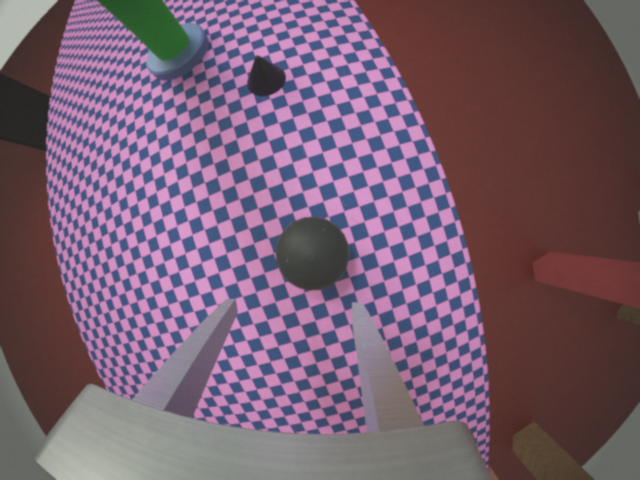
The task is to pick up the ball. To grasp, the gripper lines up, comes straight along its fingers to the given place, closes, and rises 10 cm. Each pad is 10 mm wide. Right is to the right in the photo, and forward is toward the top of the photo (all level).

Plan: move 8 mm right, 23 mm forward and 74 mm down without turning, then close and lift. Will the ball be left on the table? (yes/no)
no

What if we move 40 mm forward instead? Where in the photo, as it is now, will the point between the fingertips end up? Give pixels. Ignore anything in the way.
[291, 240]

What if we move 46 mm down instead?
[299, 290]

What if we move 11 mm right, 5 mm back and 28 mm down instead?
[312, 302]

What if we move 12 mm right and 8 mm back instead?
[313, 320]

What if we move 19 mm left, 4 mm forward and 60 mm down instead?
[277, 281]

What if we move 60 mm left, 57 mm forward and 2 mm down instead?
[197, 212]

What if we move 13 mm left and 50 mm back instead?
[275, 378]

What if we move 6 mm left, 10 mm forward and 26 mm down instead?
[288, 282]
